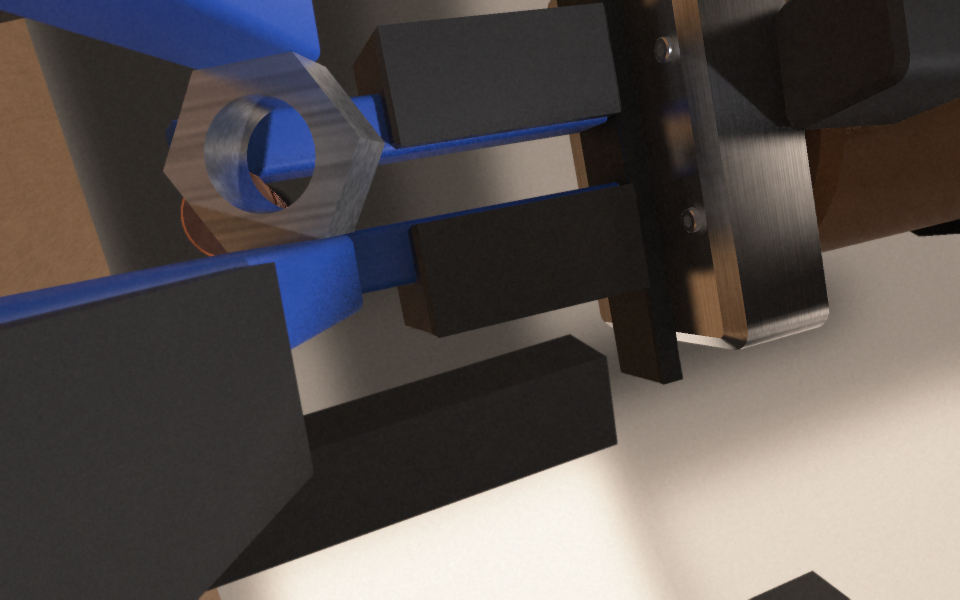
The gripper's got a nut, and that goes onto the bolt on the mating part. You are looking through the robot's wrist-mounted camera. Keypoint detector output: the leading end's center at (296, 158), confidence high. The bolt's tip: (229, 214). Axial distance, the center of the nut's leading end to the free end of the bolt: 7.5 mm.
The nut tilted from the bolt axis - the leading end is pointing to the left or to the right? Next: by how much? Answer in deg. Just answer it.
19.4 deg right
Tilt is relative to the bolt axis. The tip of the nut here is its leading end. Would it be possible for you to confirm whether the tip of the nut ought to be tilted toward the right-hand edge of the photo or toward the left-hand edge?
It ought to be tilted toward the left-hand edge.
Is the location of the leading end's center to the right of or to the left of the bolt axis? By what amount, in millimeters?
11.3 mm right
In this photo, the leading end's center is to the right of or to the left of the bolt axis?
right
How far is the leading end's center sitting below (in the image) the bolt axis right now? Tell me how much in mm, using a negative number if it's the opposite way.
-8.6
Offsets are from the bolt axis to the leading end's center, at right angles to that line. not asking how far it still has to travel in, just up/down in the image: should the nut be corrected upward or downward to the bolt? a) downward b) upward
a
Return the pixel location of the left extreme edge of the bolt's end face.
(183, 213)
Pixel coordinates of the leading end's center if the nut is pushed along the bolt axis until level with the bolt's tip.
(298, 163)
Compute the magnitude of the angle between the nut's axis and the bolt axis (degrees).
20.0
